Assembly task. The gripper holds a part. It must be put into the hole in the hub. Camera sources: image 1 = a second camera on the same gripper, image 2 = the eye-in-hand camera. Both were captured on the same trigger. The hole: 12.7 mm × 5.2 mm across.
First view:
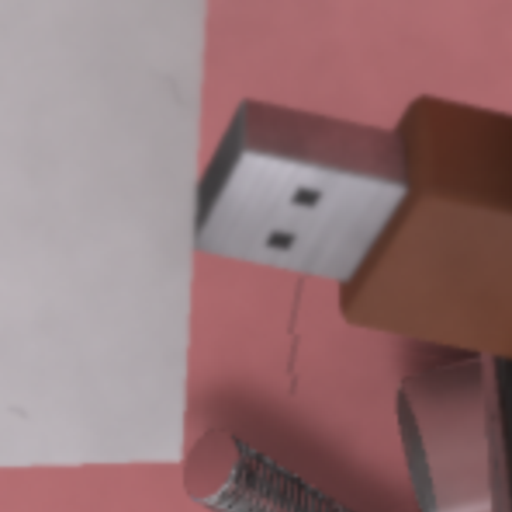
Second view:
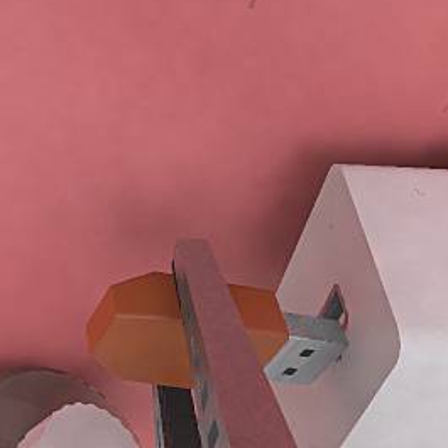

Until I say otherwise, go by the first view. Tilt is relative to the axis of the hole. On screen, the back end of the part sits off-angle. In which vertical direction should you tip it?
Up
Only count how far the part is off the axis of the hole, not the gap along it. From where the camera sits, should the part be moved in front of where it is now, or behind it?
behind
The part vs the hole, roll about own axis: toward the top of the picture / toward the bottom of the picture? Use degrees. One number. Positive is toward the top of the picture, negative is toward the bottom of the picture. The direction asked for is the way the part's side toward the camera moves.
-3
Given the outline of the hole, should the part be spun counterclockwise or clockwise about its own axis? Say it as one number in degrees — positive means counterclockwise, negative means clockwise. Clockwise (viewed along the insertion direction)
-3
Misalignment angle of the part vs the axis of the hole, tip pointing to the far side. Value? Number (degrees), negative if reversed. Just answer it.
-10
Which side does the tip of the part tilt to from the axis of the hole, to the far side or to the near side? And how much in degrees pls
10° to the near side
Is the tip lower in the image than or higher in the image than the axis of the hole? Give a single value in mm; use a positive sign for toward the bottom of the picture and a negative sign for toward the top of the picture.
+5
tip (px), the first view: [214, 174]
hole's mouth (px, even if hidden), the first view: [177, 107]
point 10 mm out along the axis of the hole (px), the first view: [316, 104]
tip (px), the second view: [325, 353]
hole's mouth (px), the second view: [330, 324]
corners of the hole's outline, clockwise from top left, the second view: [337, 289], [345, 318], [323, 359], [315, 330]
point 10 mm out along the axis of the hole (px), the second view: [268, 321]
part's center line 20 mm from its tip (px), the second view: [211, 337]
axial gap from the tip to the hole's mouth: 2 mm
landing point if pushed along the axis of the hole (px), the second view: [339, 354]
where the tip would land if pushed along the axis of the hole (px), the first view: [181, 174]
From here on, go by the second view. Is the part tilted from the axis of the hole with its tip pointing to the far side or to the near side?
far side
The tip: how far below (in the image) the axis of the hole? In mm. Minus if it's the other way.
+4
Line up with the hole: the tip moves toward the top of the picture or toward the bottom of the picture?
up
